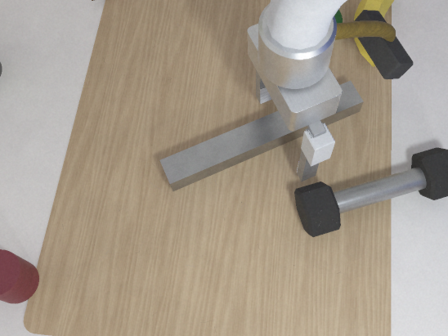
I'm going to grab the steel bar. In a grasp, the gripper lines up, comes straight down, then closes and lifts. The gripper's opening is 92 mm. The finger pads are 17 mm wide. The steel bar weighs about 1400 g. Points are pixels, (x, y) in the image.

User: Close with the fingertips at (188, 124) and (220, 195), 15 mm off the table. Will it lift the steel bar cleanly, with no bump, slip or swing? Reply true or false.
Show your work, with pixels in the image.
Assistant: Way in: clear.
The fingers overlap it by 9 mm from their tips.
Width at the pads: 30 mm
Once gripped, the pads press on it head-on.
Weight: about 1400 g
Center of mass: (263, 134), 73 mm horizontally from the middle of where it's gripped
That's more twist than the pads can resist.
Answer: false
